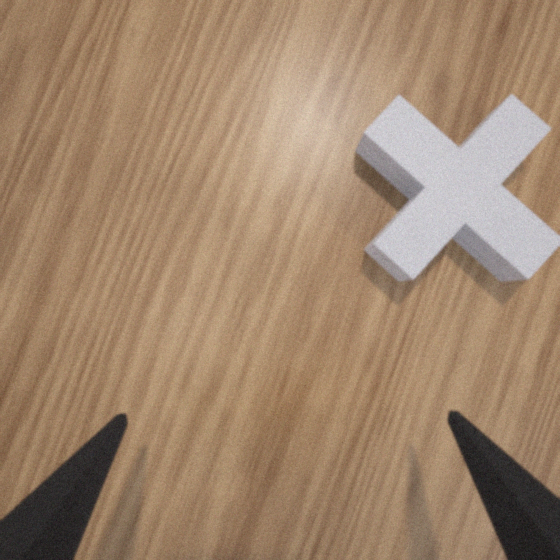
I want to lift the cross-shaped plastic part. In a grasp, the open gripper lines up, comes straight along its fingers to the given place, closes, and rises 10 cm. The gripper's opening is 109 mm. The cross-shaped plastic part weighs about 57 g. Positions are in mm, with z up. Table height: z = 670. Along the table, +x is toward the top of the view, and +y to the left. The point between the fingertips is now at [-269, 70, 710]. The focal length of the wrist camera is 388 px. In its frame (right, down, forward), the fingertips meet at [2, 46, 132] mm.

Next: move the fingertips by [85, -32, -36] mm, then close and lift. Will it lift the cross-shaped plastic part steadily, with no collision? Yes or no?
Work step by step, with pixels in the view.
Open fingertips: [236, 199] and [483, 195]
Their height above the table: 4 mm
Way in: a finger hits the cross-shaped plastic part at [509, 208].
Answer: No

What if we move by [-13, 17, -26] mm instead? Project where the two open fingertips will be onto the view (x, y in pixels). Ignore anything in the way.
[110, 431] and [379, 429]
